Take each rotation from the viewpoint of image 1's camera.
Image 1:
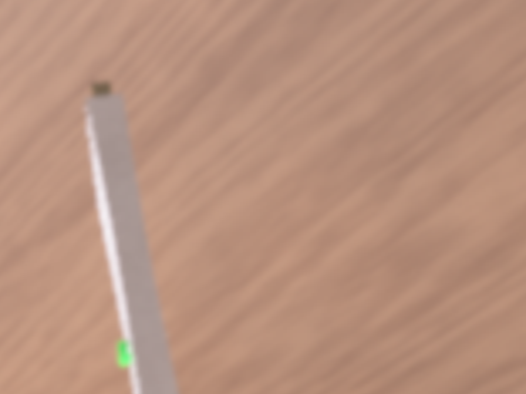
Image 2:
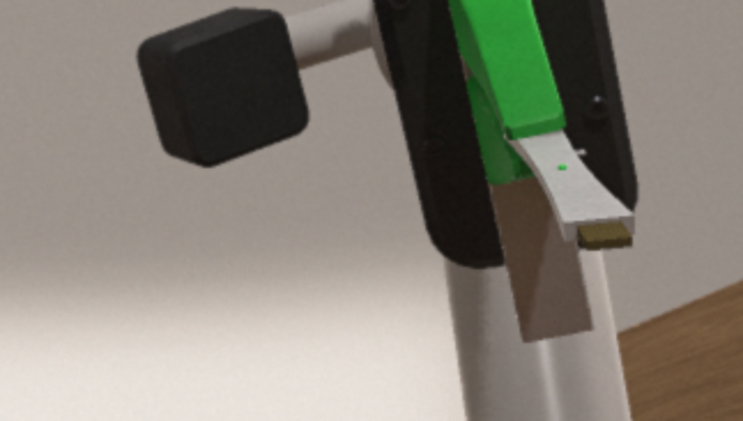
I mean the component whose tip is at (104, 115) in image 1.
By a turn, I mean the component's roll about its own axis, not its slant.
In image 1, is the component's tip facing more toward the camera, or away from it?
away
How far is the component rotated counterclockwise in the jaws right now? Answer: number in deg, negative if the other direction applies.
8
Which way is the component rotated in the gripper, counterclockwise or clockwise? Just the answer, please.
counterclockwise
